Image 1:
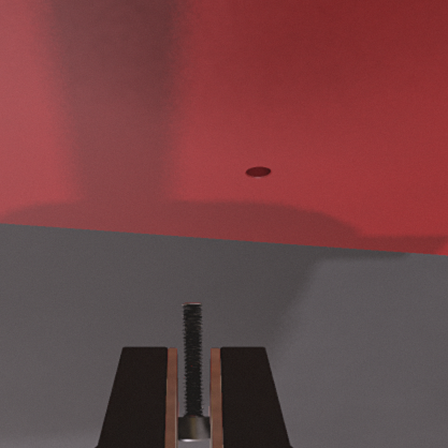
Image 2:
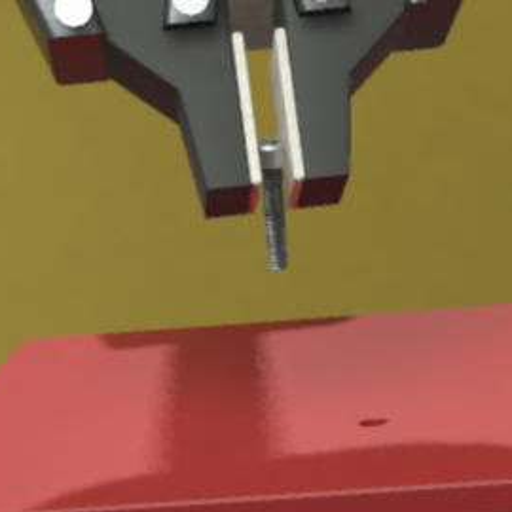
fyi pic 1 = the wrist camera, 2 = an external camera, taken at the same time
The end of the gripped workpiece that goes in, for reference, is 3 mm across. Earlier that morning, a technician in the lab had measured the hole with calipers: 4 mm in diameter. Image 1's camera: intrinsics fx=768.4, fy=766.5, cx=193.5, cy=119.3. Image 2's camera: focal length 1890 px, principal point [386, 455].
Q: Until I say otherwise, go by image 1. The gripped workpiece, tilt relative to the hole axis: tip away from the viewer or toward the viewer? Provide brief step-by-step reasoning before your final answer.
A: Tip at [192, 303]
10 mm back along its center line: [193, 378]
If it were straight, that would be at [192, 376]
The difference has a component of 2.8 px away from the viewer
At about 1.53 px/mm, that's 2.8 / 1.53 = 1.8 mm
Its rear end leans asin(1.8 / 10) = 10° that way, so its tip points toward the viewer
Answer: Toward
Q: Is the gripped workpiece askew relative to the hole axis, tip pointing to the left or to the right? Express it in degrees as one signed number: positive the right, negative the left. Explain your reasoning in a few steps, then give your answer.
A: Tip at [192, 303]
10 mm back along its center line: [193, 378]
If it were straight, that would be at [192, 376]
The difference has a component of 0.6 px to the right
At about 7.37 px/mm, that's 0.6 / 7.37 = 0.1 mm
Its rear end leans asin(0.1 / 10) = 1° that way, so its tip points to the left
Answer: -1
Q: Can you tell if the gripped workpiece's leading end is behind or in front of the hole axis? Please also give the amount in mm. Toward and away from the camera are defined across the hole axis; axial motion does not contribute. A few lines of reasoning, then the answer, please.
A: Image 1: tip at [192, 303], hole at [258, 172]
Image 2: tip at [278, 266], hole at [373, 422]
Let g be the gap along the axis, d the offset away from image 1's camera, and s the offset to the right in image 1
s ≈ -10.4 mm
In image 1 it looks 18.1 mm out along the axis: 0.9 g + 0.43 d + 0.02 s = 18.1
In image 2 it looks 22.6 mm out along the axis: 0.96 g - 0.27 d + 0.04 s = 22.6
Solving: g = 22.6 mm, d = -4.8 mm
Answer: In front, 4.8 mm
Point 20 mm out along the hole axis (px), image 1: [264, 294]
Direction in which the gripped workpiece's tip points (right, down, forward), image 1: [-0.02, -0.95, 0.32]
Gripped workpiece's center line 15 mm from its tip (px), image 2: [271, 162]
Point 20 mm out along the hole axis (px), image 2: [360, 282]
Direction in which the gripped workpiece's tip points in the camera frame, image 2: [0.04, 0.89, 0.46]
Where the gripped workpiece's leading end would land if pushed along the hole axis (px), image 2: [294, 423]
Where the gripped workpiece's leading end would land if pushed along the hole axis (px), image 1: [192, 160]
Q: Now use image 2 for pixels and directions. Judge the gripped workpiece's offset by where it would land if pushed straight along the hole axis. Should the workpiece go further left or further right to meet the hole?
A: right
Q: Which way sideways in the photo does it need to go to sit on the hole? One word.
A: right
